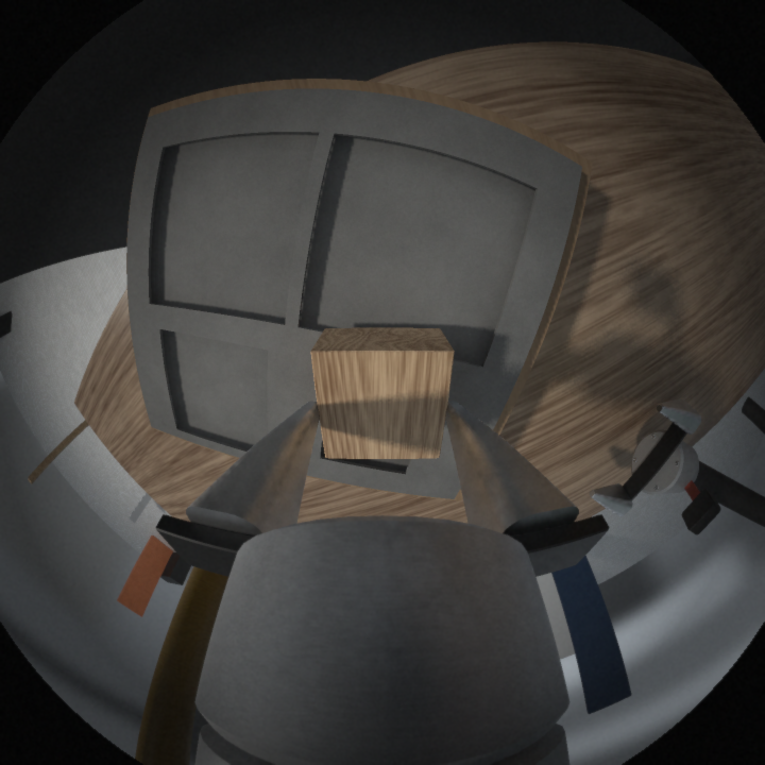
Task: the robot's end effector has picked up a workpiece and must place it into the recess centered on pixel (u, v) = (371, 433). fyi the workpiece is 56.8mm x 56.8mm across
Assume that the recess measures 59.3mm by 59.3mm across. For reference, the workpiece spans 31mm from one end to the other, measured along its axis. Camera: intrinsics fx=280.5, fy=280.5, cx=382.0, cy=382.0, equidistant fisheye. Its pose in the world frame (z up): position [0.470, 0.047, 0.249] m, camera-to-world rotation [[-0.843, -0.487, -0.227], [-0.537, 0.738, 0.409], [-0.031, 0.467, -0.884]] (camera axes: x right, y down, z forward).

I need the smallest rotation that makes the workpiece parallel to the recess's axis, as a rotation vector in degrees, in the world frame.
[-1, 2, 0]
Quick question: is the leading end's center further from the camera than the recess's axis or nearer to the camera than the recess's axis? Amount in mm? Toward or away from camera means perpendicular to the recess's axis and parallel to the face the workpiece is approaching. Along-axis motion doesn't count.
nearer, 39 mm
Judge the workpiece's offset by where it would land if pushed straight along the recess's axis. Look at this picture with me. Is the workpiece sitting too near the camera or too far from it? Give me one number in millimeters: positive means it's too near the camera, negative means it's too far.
+39 mm
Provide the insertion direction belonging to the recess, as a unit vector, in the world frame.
[0.00, 0.00, -1.00]
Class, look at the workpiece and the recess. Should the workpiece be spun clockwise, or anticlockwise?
clockwise
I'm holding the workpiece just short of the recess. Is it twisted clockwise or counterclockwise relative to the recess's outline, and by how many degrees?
Counterclockwise, 12.3 degrees.
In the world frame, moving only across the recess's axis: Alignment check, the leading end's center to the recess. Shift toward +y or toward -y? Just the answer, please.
+y
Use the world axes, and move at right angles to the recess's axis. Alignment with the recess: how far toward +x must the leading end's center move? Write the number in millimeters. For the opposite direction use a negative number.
-15
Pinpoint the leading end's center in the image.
(382, 379)
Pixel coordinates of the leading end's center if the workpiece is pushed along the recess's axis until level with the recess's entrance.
(382, 377)
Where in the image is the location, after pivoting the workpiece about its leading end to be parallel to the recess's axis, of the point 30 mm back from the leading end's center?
(380, 410)
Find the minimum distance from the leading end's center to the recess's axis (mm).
39 mm
